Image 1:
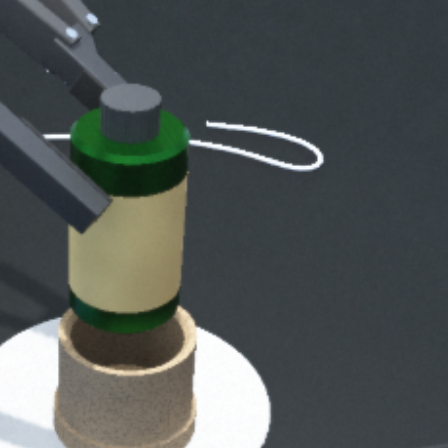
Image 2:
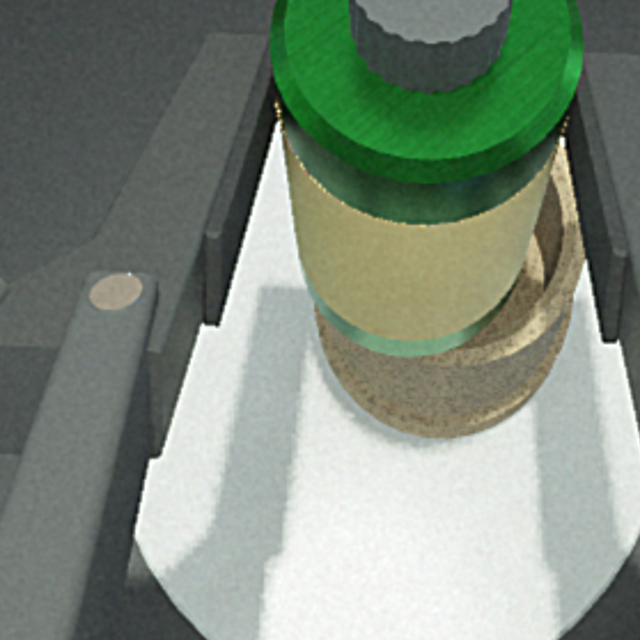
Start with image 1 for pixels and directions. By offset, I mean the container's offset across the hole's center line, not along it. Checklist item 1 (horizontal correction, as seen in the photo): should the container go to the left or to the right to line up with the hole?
Right
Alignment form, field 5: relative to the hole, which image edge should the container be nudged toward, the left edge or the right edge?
Right edge
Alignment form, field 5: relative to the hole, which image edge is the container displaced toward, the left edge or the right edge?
Left edge
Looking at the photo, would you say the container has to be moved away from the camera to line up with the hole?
No
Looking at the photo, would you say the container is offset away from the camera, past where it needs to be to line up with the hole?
Yes
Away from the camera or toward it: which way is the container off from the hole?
away
